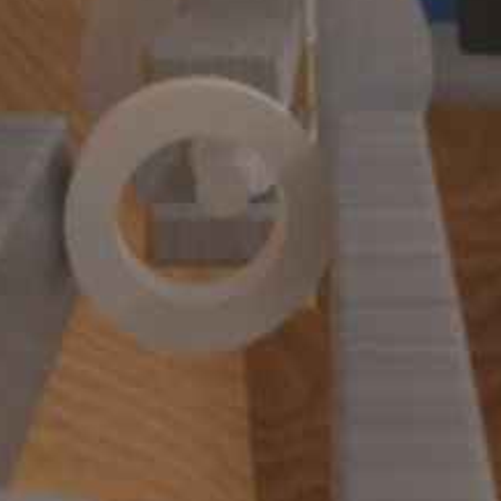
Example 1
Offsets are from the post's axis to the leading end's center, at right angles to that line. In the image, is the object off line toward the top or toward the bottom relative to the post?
Toward the top

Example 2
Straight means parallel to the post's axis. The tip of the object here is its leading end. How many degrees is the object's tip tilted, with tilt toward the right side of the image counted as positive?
-9°

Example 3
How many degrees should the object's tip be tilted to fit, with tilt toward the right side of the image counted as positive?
9°
